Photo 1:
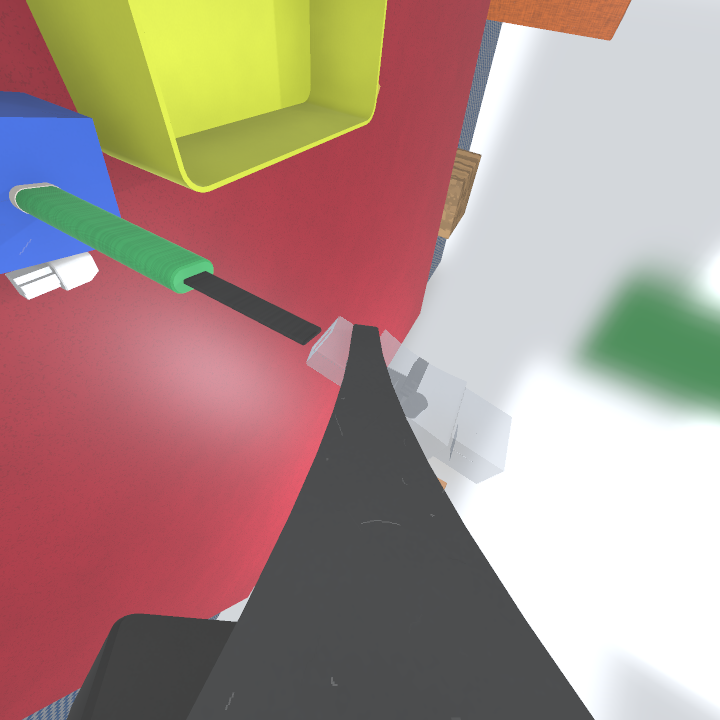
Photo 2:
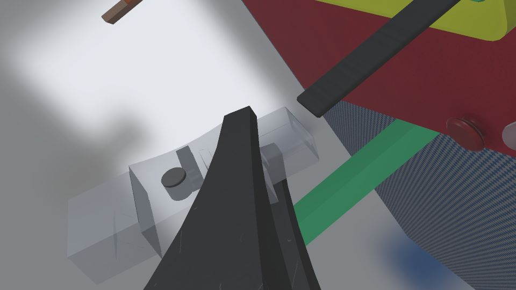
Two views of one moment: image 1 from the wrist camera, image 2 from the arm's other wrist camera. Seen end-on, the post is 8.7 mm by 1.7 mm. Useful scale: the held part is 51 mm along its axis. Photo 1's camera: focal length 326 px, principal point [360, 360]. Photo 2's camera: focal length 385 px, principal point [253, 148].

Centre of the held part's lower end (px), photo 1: [322, 339]
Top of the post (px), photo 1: [313, 336]
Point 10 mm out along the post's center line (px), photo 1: [345, 353]
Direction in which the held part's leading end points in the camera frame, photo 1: [-0.84, -0.54, 0.03]
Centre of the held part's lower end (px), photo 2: [301, 132]
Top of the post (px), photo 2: [306, 108]
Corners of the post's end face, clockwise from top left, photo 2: [296, 99], [316, 115], [317, 117], [297, 101]
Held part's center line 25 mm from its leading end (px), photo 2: [198, 183]
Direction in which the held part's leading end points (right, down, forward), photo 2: [0.89, -0.44, 0.11]
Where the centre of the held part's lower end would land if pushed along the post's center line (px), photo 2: [316, 120]
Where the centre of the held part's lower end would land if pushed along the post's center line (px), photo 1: [309, 332]

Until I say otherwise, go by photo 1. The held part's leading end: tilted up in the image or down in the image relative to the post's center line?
Up

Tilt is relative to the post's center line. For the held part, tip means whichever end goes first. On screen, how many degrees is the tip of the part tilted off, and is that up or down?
6°, up

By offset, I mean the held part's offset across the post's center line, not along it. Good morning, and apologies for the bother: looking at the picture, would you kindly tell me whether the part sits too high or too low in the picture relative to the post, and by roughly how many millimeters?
Too high, by 0.6 mm

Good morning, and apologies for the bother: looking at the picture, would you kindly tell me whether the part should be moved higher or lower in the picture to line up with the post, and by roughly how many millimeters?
Lower, by 0.6 mm

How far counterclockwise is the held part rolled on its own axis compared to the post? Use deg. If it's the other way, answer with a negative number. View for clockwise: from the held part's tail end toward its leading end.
5

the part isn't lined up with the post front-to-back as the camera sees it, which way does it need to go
back, away from the camera

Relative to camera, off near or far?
Near

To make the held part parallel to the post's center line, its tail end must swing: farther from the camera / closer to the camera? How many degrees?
13° closer

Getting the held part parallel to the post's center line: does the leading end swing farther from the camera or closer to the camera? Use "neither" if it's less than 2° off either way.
Farther

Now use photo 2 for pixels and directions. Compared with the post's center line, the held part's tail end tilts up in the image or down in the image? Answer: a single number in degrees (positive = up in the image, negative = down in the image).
13

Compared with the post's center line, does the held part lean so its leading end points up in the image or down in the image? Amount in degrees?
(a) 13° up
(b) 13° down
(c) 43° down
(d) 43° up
b

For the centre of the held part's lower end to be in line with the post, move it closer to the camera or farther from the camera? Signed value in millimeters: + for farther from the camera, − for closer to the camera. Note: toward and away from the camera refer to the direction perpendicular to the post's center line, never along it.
-0.6
